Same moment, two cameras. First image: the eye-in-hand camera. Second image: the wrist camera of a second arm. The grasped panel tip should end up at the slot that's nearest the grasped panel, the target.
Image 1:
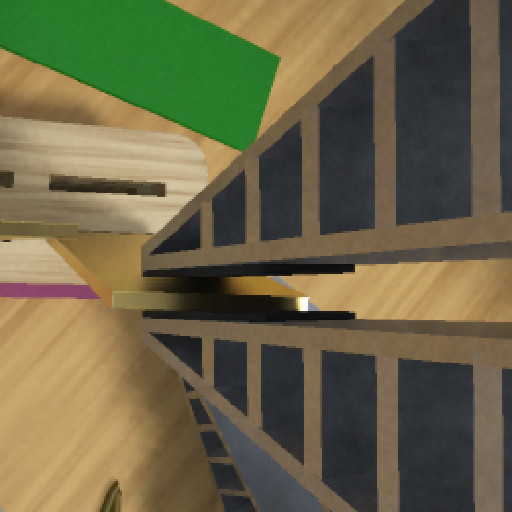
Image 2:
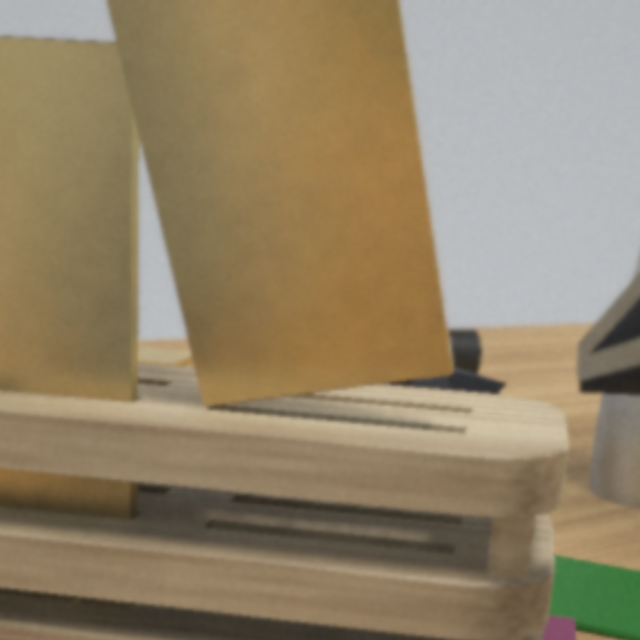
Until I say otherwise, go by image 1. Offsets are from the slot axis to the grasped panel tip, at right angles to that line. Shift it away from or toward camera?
Away
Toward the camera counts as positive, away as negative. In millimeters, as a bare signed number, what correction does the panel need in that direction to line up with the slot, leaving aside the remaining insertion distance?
-1.3
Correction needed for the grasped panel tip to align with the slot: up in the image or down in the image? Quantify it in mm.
0.1 mm down
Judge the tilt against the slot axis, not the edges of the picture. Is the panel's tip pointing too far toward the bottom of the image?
No
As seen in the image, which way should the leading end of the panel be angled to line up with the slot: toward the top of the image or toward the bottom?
bottom
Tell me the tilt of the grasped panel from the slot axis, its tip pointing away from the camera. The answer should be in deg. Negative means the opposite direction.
13
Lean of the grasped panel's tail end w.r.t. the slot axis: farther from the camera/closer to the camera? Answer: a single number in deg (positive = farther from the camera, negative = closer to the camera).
-13
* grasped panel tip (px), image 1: [108, 238]
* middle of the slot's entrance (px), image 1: [106, 238]
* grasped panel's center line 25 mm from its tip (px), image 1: [135, 255]
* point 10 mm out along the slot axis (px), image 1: [125, 238]
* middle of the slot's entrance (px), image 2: [336, 418]
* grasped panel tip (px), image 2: [327, 388]
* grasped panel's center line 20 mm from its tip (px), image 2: [295, 221]
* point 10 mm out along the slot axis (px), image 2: [340, 336]
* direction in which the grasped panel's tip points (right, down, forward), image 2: [0.17, 0.90, 0.41]
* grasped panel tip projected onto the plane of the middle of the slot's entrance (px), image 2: [326, 417]
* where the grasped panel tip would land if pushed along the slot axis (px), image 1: [102, 238]
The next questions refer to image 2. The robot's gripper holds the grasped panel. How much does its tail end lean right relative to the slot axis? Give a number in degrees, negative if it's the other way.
-14
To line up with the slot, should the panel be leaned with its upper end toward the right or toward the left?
Its upper end should be leaned toward the right.
